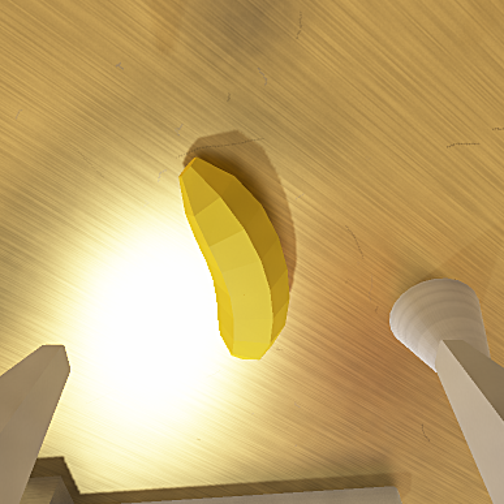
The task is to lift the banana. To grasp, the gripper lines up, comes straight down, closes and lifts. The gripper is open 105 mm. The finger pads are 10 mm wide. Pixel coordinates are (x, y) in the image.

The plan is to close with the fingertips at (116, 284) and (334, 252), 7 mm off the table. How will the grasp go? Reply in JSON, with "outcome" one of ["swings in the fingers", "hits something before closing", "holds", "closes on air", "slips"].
{"outcome": "holds"}
